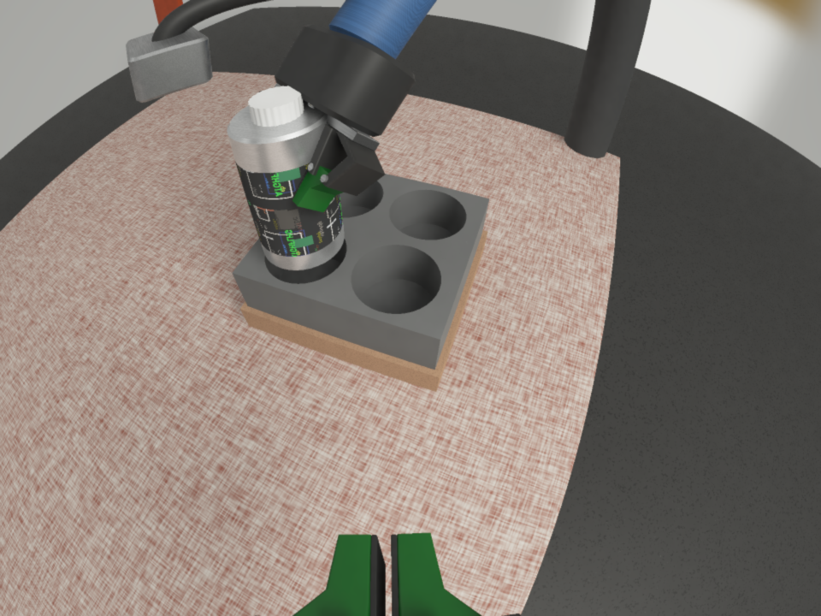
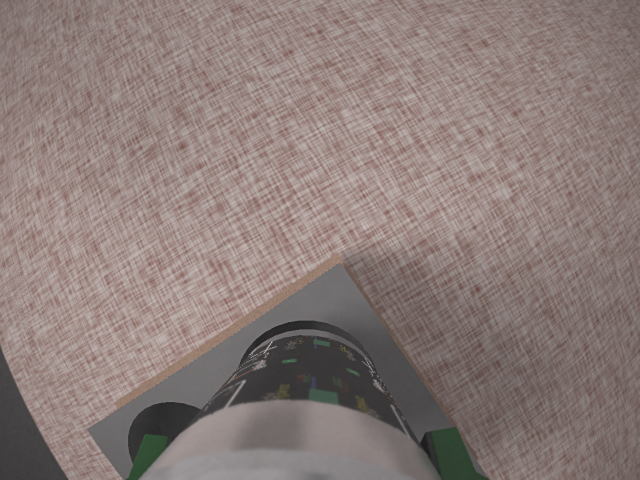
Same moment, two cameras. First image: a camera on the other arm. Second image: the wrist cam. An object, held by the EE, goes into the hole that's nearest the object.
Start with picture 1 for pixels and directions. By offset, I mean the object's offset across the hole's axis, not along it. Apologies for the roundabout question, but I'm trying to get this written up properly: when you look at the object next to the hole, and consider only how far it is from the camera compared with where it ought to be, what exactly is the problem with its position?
It's too far from the camera
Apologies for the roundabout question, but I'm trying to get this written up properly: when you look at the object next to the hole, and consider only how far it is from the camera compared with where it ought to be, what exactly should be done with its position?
Move it closer to the camera
